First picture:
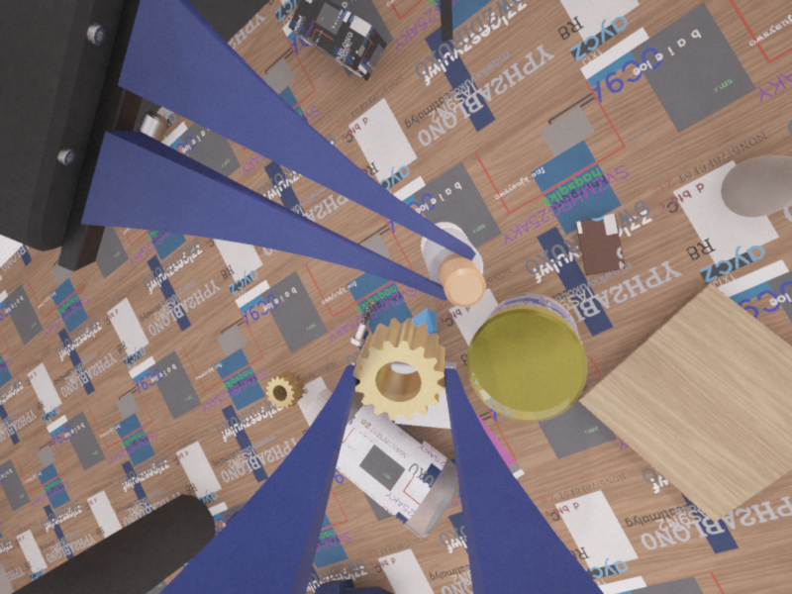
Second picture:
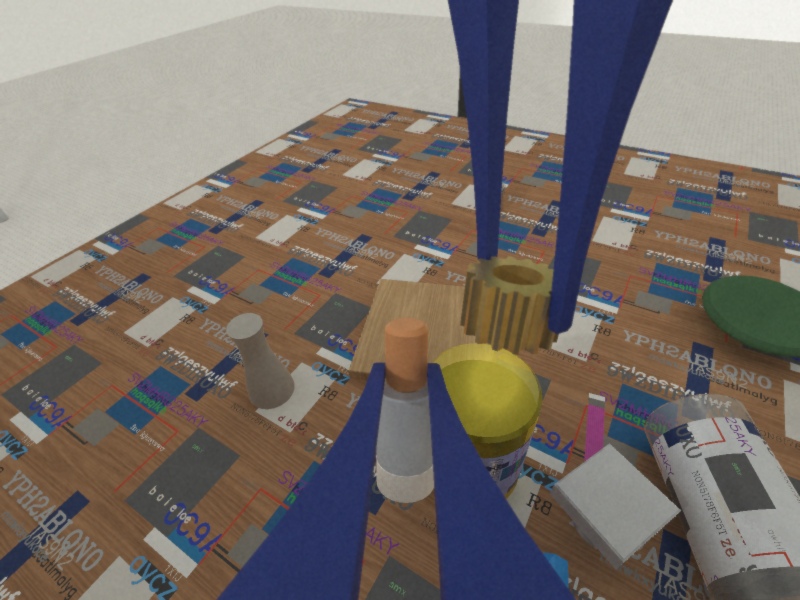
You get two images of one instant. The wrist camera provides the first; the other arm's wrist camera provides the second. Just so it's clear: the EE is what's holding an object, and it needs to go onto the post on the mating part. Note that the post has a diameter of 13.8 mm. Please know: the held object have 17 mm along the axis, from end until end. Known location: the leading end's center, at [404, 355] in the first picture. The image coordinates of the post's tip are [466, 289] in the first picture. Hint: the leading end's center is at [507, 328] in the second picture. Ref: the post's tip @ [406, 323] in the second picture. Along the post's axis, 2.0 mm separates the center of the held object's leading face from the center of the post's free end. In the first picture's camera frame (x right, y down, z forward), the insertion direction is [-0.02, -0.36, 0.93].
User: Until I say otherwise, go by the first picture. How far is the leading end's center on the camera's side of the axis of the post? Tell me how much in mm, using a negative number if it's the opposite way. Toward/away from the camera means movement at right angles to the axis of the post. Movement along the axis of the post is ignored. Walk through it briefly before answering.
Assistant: The first picture: leading end at [404, 355], post at [466, 289]
The second picture: leading end at [507, 328], post at [406, 323]
Let g be the gap along the axis, d the offset away from the first picture's camera, and s the offset to the right in the first picture
s ≈ -25.5 mm
In the first picture it looks 10.9 mm out along the axis: 0.38 g + 0.9 d + 0.22 s = 10.9
In the second picture it looks -1.0 mm out along the axis: 0.92 g + 0.25 d + 0.29 s = -1.0
Solving: g = 2.2 mm, d = 17.4 mm
=> -17.4

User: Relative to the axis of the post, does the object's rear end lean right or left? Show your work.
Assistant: Leading end at [404, 355]
10 mm back along its center line: [400, 370]
If it were straight, that would be at [405, 370]
The difference has a component of 4.0 px left
At about 3.1 px/mm, that's 4.0 / 3.1 = 1.3 mm
Its rear end leans asin(1.3 / 10) = 7° that way, so its leading end points right
=> left

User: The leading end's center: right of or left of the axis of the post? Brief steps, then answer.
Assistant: Leading end at [404, 355], post at [466, 289]
Gap along the axis ≈ 2.0 mm
Pushed straight on, it lands at [403, 352]
Its miss has a component of 75.5 px left
Scale that way ≈ 2.96 px/mm
Offset = 75.5 / 2.96 = 25.5 mm
=> left

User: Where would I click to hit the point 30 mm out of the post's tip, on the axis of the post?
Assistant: [485, 328]

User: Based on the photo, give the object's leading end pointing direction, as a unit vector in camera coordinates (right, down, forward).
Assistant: [0.12, -0.34, 0.93]

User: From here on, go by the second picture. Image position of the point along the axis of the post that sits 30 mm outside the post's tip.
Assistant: [407, 228]

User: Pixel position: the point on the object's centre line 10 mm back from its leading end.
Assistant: [513, 297]

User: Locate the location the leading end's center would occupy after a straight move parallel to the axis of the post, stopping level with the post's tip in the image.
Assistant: [507, 334]
